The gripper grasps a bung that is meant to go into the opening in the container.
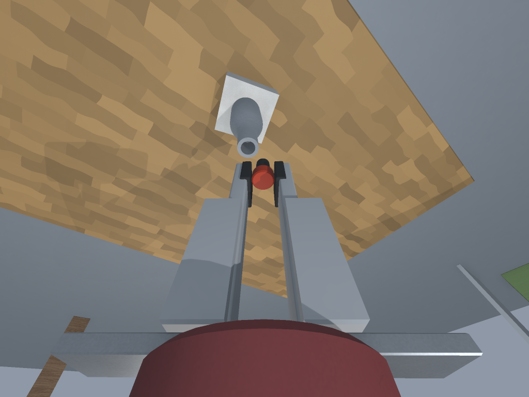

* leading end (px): [262, 164]
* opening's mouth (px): [248, 148]
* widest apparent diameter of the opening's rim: 14 px
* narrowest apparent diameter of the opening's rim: 13 px
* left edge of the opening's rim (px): [240, 148]
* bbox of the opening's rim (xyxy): [240, 141, 255, 154]
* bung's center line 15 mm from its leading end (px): [262, 172]
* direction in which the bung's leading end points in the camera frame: [0.01, -0.58, 0.81]
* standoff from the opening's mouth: 16.1 mm
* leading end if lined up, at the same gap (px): [248, 156]
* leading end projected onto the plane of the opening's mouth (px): [261, 156]

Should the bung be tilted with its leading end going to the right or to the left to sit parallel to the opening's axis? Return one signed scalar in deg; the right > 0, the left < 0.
-4.4

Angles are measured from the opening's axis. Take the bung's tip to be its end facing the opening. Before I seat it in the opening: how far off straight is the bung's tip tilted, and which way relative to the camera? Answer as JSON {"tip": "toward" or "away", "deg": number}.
{"tip": "away", "deg": 3.7}

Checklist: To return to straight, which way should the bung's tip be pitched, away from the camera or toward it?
The tip should be pitched 3.7° toward the camera.

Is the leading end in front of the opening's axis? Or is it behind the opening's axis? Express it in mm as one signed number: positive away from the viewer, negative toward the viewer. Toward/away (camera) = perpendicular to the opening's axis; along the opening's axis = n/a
9.9

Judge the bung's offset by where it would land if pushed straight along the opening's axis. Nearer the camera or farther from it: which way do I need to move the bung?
Nearer the camera.
